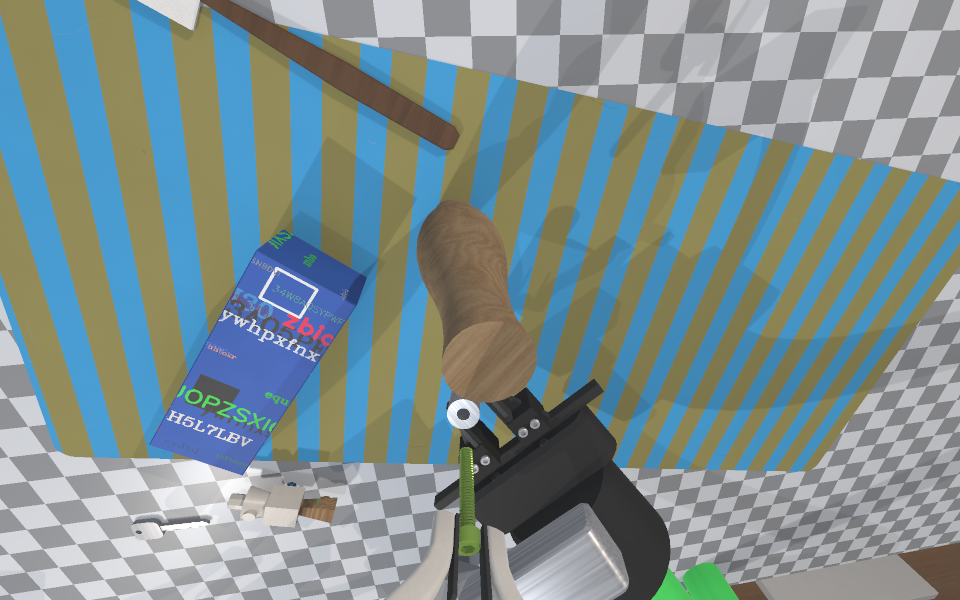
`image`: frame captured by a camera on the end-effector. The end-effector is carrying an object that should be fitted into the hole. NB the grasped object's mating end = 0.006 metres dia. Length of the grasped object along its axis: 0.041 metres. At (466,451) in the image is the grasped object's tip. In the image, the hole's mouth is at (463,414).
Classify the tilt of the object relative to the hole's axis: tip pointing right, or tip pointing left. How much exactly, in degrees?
6° left
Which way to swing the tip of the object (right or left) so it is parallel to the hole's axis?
Right
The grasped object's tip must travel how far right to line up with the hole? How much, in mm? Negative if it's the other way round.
-3.1
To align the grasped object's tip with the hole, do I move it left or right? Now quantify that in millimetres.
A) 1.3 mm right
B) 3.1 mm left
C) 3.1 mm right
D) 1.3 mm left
B
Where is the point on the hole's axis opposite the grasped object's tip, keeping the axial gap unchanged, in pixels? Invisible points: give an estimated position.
(459,443)
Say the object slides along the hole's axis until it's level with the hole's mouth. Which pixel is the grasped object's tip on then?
(468,421)
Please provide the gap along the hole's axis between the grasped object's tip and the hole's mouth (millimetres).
25.6
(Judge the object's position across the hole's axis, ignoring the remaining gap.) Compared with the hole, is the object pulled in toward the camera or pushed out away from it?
Pushed out
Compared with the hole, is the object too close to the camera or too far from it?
Too far
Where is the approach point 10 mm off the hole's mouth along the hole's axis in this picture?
(462,424)
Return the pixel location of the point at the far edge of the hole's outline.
(462,420)
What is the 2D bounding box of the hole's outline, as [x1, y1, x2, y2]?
[456, 408, 469, 420]
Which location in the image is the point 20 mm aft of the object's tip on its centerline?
(466,493)
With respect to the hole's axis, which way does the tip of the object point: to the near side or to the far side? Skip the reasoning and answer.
Near side
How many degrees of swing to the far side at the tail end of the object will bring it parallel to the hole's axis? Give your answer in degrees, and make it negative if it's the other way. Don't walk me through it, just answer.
-17
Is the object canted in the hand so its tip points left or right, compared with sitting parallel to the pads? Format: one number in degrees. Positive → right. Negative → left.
-10
